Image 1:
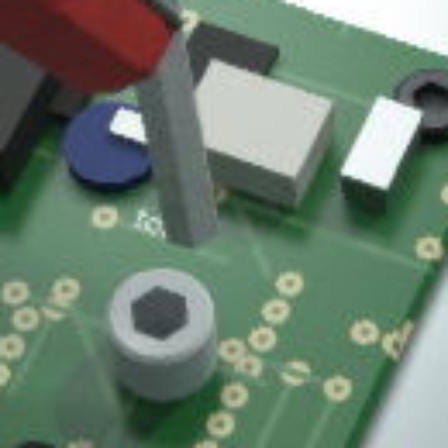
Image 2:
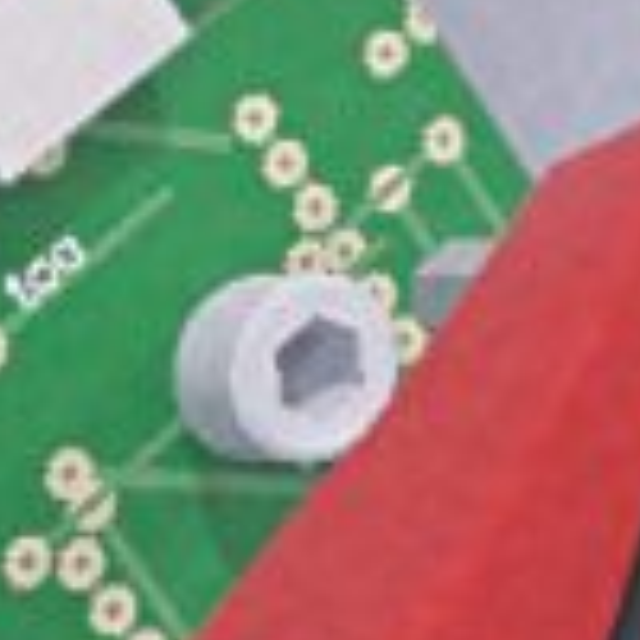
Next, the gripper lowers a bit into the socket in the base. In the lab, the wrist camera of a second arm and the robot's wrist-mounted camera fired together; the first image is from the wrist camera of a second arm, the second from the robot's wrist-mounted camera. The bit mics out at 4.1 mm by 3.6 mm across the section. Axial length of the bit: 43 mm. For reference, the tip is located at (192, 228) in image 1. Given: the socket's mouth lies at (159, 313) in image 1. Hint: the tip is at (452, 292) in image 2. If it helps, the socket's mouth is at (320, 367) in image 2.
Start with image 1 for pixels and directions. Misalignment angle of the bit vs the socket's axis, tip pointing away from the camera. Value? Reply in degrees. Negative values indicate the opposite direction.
-6

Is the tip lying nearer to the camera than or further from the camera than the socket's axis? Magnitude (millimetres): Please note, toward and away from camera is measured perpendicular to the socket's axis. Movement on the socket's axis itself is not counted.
0 mm

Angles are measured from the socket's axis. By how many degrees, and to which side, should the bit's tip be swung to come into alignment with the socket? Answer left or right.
2 degrees, left

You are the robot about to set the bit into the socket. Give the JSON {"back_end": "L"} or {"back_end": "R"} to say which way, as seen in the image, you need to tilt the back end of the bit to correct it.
{"back_end": "R"}

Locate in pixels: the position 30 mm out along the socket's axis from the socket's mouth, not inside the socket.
(125, 79)

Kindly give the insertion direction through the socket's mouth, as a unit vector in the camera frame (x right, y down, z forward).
[0.00, 0.50, 0.87]

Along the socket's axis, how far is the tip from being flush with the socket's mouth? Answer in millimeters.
10 mm

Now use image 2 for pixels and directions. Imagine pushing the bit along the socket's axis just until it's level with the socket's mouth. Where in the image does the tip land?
(337, 294)

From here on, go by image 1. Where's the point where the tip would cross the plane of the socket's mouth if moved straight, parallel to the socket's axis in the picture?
(201, 302)
